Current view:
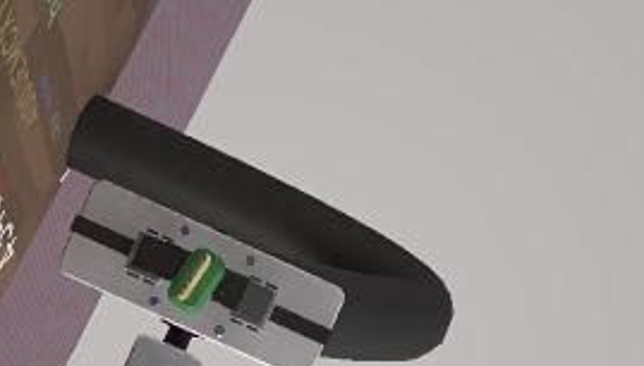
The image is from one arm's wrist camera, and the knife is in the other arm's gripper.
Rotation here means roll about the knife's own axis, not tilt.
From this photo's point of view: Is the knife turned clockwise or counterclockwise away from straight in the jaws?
Clockwise
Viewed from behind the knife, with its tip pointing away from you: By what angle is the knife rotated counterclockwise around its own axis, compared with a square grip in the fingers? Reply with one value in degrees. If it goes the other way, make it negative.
10
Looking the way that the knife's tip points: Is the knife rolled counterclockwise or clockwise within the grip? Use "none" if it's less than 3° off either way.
Counterclockwise
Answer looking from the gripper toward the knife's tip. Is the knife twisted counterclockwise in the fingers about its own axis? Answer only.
Yes
